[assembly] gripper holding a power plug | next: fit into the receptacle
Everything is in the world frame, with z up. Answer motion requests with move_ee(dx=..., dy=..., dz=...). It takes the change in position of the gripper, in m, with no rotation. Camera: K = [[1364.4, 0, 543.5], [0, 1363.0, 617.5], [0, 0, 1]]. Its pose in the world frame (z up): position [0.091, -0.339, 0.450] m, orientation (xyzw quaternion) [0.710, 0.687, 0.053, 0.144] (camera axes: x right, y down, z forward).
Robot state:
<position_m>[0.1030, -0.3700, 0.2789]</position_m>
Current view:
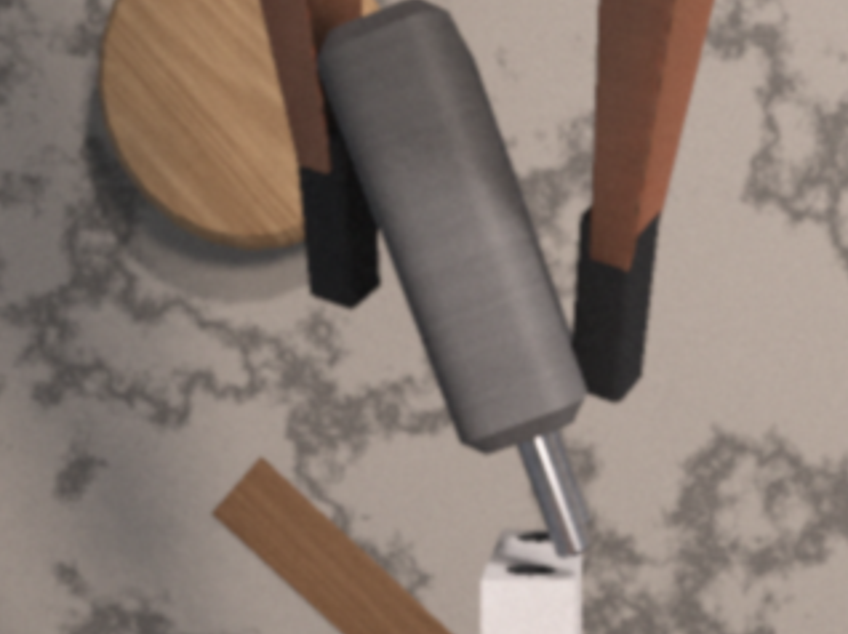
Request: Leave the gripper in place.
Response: move_ee(dx=0.0000, dy=0.0000, dz=0.0000)
